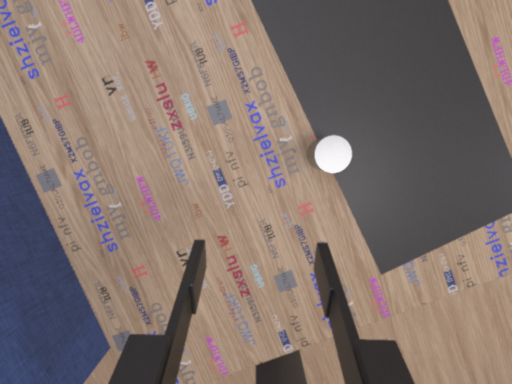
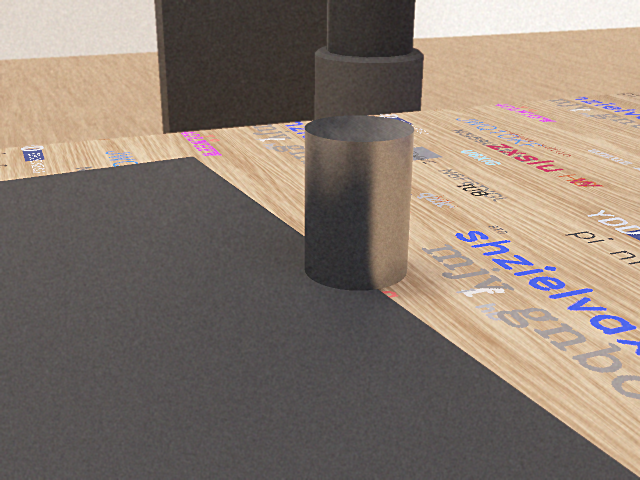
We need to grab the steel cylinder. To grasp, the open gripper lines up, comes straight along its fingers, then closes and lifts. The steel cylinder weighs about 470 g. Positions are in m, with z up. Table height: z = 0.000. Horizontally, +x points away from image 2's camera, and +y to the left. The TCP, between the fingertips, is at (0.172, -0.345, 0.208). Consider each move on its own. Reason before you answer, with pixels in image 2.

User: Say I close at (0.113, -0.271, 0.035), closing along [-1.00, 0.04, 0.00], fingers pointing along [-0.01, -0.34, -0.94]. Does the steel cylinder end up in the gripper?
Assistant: Open fingertips: (365, 209) and (363, 156)
Their height above the table: 0.035 m
Way in: clear.
The fingers overlap it by 0.023 m from their tips.
Width at the pads: 0.037 m
Once gripped, the pads press on it head-on.
Weight: about 470 g
Center of mass: (357, 200)
The pads can hold that.
Answer: Yes.

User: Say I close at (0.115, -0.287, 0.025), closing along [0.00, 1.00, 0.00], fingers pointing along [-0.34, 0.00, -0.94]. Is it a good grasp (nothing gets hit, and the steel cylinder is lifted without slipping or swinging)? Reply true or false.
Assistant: Open fingertips: (324, 203) and (493, 204)
Their height above the table: 0.025 m
Way in: a finger hits the steel cylinder at (324, 118).
Answer: false
